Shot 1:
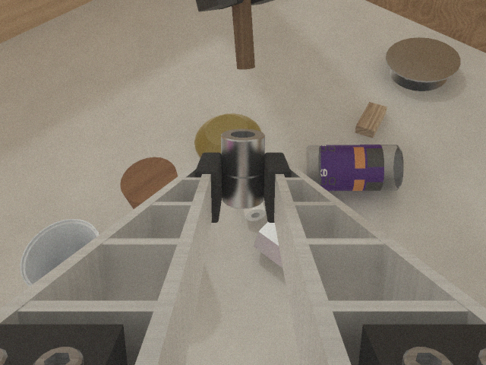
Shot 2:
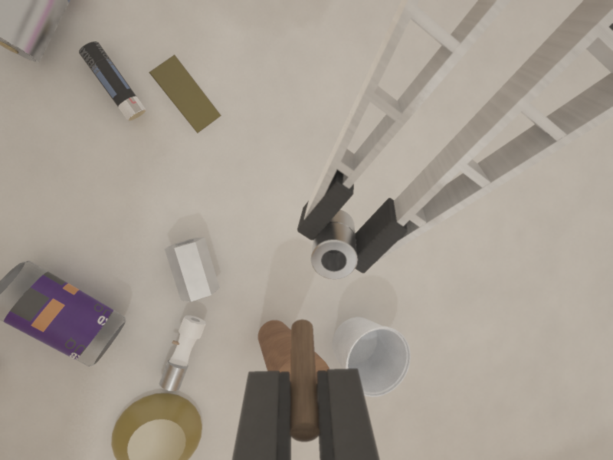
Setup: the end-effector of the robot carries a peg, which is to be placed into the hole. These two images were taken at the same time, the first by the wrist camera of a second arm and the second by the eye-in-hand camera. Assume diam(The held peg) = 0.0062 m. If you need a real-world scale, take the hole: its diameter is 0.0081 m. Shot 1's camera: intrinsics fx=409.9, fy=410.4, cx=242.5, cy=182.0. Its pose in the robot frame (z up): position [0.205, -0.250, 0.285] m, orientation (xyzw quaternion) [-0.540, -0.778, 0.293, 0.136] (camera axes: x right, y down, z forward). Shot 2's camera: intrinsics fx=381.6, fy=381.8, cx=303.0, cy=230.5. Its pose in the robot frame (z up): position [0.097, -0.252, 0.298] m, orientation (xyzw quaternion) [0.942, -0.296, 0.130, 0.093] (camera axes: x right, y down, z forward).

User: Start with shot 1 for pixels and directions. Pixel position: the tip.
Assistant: [245, 67]
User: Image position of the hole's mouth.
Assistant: [243, 134]
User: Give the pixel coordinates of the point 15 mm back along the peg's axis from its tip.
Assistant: [242, 20]
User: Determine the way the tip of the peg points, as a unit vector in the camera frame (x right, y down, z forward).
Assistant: [0.08, 0.90, 0.44]
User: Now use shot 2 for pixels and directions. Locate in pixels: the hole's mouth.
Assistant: [333, 260]
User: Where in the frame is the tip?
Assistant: [302, 327]
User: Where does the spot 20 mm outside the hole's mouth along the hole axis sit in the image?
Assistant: [333, 300]
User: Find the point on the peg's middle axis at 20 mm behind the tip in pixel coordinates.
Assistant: [303, 385]
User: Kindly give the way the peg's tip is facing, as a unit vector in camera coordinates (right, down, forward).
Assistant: [-0.02, -0.46, 0.89]
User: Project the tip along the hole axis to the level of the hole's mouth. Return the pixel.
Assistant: [307, 286]
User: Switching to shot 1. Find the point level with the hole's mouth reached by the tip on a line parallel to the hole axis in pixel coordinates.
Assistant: [245, 124]
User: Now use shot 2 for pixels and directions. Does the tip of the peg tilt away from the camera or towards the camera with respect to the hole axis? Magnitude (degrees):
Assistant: 1° away
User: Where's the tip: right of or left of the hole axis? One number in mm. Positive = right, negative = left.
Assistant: -8.0
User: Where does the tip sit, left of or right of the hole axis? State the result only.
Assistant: Left
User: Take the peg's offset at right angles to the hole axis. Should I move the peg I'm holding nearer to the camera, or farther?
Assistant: I should move it nearer.
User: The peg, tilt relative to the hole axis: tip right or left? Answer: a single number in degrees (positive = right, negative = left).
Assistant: -6
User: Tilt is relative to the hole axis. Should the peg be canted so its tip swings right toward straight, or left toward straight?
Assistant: Right
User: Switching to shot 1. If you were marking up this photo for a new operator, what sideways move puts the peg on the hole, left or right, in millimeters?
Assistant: Left, 1.0 mm
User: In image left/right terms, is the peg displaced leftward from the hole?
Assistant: No
